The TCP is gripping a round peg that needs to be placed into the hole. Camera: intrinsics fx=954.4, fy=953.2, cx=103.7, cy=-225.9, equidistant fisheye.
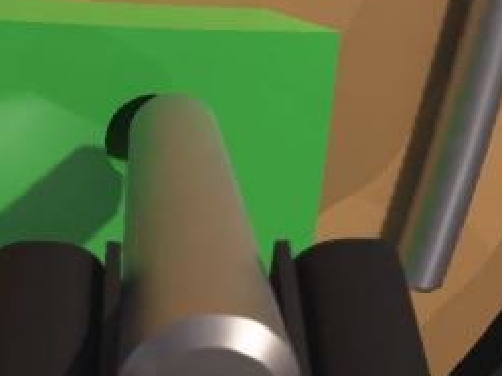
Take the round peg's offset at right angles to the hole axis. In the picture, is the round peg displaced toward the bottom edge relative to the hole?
No
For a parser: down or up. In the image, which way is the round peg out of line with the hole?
up
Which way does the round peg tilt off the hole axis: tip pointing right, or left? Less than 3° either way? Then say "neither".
Right
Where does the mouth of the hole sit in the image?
(149, 137)
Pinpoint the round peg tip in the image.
(173, 133)
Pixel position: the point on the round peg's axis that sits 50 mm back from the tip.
(187, 232)
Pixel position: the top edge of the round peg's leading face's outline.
(173, 101)
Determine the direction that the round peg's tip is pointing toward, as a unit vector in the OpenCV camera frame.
[0.04, 0.12, 0.99]
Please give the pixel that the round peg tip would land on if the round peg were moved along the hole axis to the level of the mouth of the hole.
(149, 115)
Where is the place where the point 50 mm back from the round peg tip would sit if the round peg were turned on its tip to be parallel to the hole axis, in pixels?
(309, 230)
